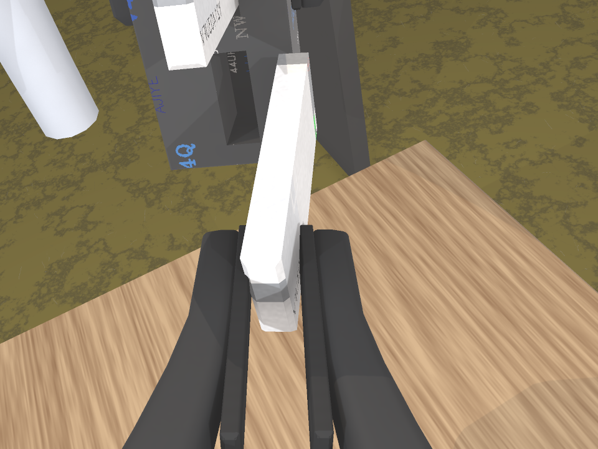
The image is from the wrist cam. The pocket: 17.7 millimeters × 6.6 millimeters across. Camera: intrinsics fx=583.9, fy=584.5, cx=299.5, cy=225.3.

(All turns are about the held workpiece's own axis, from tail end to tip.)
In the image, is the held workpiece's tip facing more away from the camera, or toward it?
away
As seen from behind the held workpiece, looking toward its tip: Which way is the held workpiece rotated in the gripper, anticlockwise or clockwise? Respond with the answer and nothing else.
anticlockwise
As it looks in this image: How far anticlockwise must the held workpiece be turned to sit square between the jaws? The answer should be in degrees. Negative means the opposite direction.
-8
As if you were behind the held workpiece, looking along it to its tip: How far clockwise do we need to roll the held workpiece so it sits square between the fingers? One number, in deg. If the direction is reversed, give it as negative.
8
